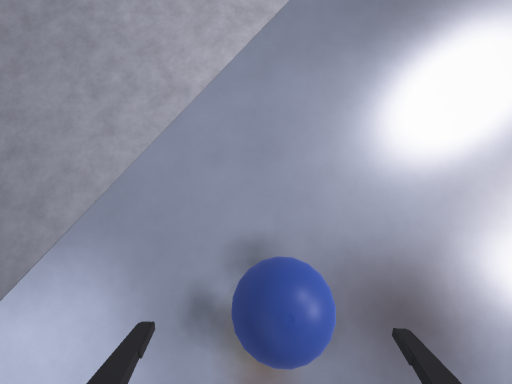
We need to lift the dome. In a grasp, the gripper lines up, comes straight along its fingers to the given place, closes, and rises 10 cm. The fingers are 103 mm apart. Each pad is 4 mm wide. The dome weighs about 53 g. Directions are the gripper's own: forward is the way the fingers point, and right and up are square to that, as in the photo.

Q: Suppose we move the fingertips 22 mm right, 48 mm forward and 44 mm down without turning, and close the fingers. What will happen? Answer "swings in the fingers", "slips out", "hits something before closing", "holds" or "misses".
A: holds

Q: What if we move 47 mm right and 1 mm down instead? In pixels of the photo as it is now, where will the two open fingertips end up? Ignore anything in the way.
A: (263, 329) and (499, 335)

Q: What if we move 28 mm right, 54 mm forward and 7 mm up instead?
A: (230, 250) and (398, 255)

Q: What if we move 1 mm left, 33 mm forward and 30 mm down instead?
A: (177, 325) and (355, 330)

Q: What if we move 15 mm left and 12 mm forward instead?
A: (131, 305) and (348, 311)

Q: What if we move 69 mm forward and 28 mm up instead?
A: (189, 208) and (350, 213)
